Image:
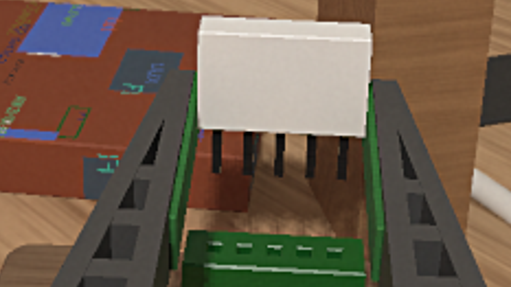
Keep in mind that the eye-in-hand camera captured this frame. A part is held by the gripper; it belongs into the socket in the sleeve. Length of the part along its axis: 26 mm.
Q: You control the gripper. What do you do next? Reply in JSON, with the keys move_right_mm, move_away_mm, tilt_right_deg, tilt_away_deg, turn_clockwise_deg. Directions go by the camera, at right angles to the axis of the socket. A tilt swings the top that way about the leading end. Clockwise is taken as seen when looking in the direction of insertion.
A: {"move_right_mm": -0.1, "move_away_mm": 0.2, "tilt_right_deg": 0, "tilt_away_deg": 0, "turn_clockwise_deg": 0}
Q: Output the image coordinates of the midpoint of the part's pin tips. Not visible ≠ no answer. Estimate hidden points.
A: (278,174)
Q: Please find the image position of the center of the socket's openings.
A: (274,250)
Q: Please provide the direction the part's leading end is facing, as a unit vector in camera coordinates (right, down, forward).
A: [-0.03, 0.93, 0.37]
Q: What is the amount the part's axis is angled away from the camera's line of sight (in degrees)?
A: 57 degrees
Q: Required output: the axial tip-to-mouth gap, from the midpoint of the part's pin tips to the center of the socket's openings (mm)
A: 15.1 mm
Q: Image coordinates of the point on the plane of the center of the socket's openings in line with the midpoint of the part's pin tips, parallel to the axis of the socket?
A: (275,251)
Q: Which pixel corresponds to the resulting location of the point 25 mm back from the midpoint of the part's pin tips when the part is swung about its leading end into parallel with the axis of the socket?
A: (285,36)
